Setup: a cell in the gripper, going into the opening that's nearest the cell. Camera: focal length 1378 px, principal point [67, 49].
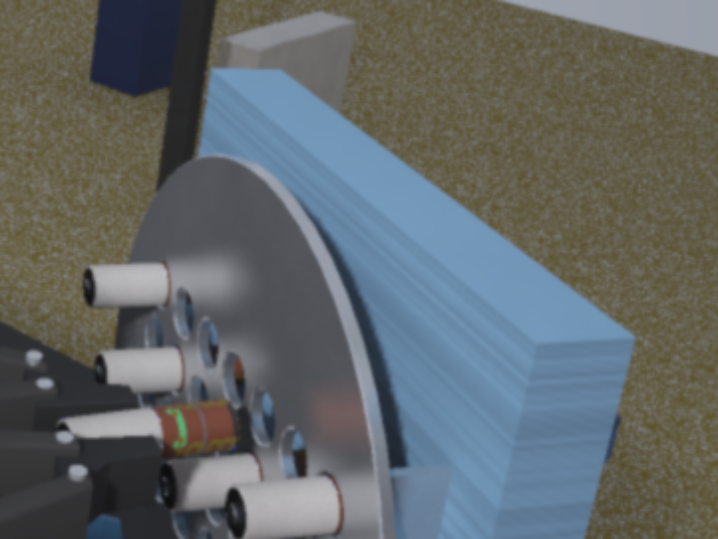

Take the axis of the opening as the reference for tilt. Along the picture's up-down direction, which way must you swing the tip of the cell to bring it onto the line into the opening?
Downward

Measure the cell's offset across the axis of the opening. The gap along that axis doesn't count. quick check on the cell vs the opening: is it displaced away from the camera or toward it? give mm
toward the camera, 3 mm

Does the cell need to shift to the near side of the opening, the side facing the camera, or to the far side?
far

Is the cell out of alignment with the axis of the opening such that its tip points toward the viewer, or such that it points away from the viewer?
away

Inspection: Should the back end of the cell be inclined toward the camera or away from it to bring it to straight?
The back end should be inclined 3.8° away from the camera.

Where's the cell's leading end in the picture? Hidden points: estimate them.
[228, 424]

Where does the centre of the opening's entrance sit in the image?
[261, 417]

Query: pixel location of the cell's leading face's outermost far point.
[216, 425]

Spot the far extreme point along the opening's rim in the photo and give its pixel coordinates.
[250, 418]

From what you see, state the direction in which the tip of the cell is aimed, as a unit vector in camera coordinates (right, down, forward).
[0.93, -0.01, 0.38]

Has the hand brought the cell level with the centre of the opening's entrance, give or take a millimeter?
no

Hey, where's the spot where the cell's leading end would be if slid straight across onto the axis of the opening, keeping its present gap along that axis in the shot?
[223, 419]

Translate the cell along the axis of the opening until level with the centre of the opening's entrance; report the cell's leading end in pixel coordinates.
[266, 421]

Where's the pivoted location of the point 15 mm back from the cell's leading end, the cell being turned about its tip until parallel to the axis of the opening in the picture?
[179, 427]
